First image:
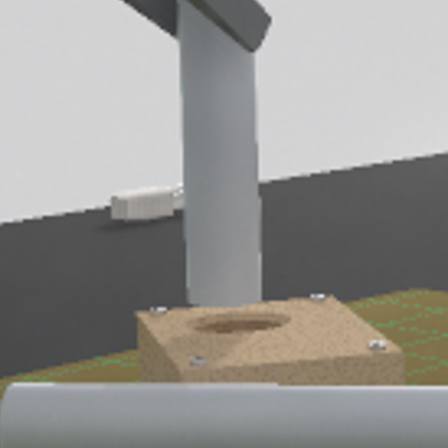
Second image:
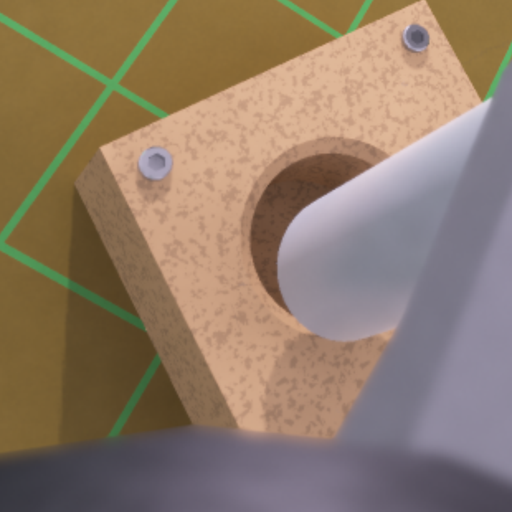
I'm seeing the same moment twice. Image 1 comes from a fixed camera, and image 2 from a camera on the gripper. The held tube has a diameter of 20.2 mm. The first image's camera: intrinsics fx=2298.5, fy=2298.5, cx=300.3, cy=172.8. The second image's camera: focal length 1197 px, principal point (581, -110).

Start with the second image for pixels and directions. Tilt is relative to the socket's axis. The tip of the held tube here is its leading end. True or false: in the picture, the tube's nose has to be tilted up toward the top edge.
False
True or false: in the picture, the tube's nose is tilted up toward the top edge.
True
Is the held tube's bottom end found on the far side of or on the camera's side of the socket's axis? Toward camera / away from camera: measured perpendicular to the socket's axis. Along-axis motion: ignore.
camera's side
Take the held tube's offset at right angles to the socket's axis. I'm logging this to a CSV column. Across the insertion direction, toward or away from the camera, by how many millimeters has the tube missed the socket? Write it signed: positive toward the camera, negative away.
4.1
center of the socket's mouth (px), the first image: (238, 322)
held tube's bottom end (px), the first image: (224, 300)
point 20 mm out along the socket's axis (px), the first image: (234, 250)
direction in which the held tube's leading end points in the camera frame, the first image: [0.03, 0.99, 0.15]
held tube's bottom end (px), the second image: (346, 265)
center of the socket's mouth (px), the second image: (339, 234)
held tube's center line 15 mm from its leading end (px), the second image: (388, 247)
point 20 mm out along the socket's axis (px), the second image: (389, 204)
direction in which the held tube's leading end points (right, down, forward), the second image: [-0.52, 0.40, 0.75]
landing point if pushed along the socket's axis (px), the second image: (329, 275)
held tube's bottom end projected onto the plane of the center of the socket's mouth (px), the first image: (226, 326)
